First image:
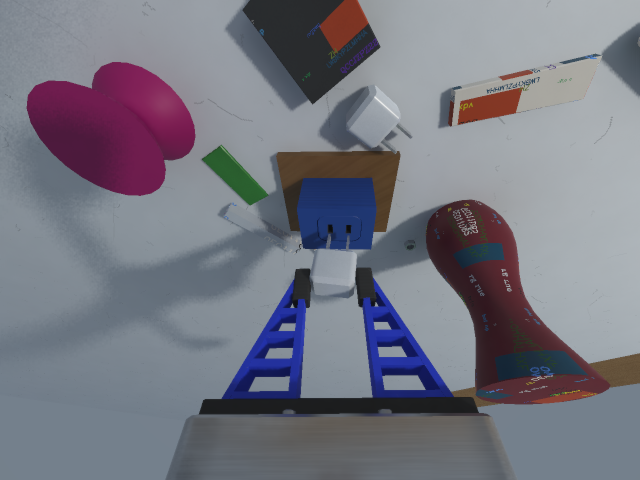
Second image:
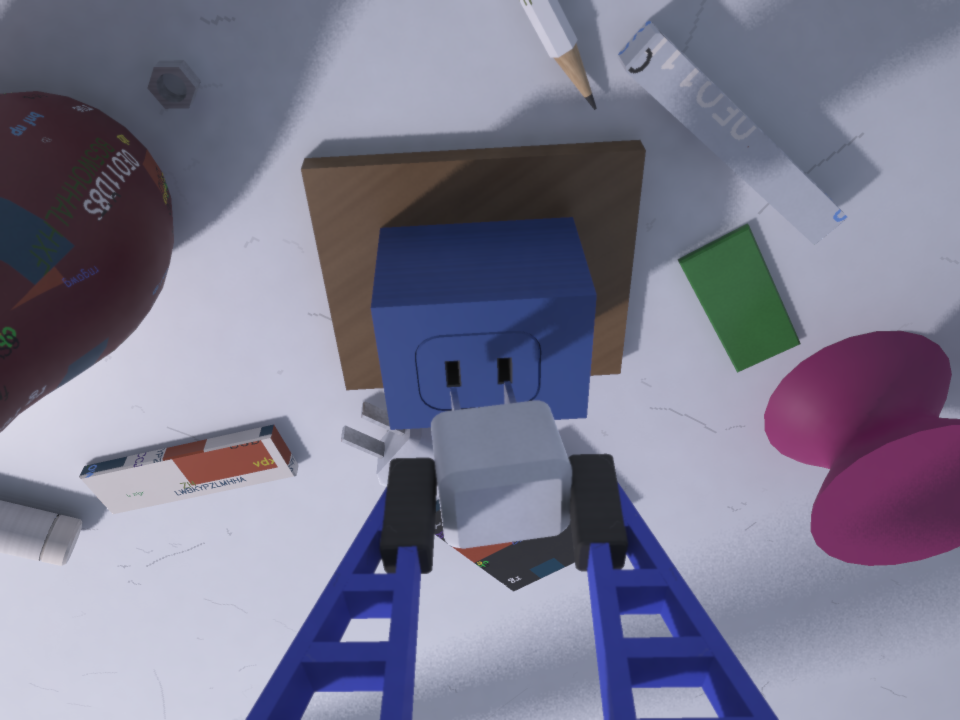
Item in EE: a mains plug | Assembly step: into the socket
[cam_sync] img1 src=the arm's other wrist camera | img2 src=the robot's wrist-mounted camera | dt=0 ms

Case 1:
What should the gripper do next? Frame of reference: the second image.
Tilt the mains plug's rear end 6 degrees left and 5 degrees to the far side, pivoting on its tip. Then push it straight in.
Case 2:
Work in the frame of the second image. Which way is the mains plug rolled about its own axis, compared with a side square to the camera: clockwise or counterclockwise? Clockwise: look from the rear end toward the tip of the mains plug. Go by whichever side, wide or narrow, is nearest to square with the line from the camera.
Clockwise
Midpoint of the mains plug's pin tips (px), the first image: (339, 237)
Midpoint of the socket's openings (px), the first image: (339, 229)
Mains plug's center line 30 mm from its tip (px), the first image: (333, 276)
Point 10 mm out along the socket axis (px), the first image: (339, 239)
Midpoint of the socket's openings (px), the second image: (479, 372)
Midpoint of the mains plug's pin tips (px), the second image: (480, 394)
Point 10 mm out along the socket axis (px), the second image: (481, 400)
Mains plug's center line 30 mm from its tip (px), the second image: (501, 481)
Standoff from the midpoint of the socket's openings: 8 mm
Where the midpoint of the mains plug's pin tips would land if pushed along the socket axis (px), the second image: (479, 372)
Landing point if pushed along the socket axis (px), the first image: (339, 229)
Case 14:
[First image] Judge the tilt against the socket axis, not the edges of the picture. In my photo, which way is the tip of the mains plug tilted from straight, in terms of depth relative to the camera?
Toward the camera
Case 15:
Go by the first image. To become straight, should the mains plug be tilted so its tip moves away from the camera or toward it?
It should be tilted so its tip moves away from the camera.
